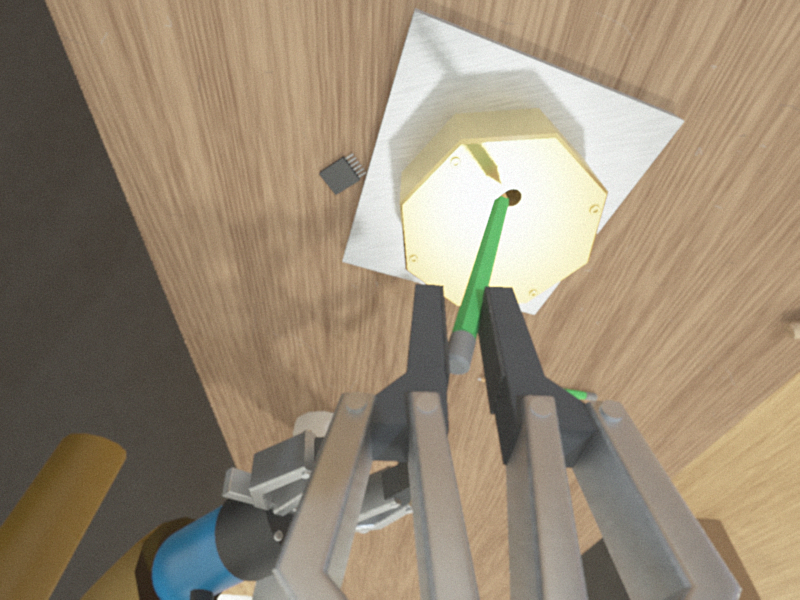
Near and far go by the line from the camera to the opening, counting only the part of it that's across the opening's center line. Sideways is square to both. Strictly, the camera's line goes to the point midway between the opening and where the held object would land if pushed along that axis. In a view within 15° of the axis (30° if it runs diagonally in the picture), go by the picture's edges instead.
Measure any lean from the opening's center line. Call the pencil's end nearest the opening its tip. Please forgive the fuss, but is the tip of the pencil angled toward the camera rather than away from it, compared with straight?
No
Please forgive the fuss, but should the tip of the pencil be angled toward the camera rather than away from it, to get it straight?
Yes
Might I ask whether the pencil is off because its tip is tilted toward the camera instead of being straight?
No
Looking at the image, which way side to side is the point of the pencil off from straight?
Right
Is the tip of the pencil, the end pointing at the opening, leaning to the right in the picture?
Yes
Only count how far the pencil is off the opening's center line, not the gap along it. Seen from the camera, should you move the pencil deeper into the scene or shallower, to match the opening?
Deeper
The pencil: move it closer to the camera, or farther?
Farther
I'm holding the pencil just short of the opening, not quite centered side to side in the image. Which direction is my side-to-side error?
Leftward.
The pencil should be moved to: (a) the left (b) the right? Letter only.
b
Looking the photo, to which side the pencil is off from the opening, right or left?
Left
